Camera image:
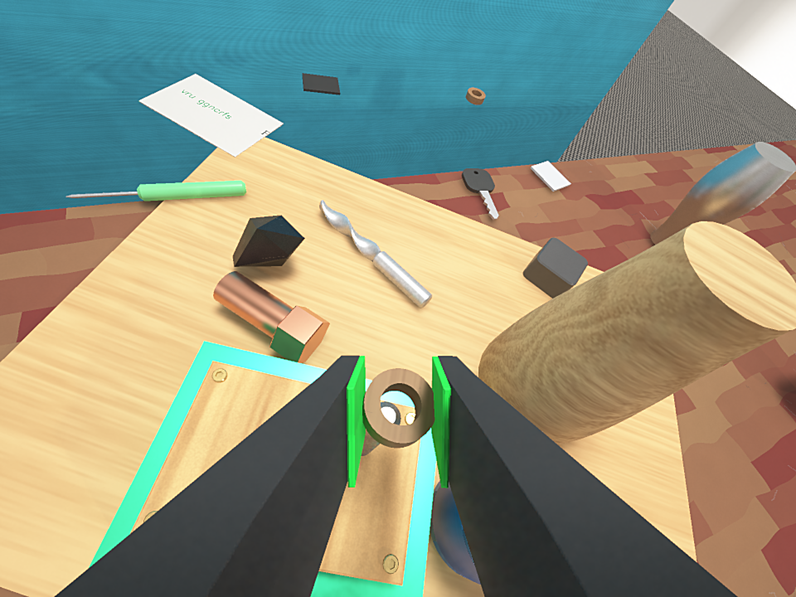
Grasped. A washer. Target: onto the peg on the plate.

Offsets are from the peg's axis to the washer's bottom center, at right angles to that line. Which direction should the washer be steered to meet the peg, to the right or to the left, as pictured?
It should be steered to the left.

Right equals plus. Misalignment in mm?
2.3 mm

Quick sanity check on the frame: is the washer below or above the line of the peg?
Above
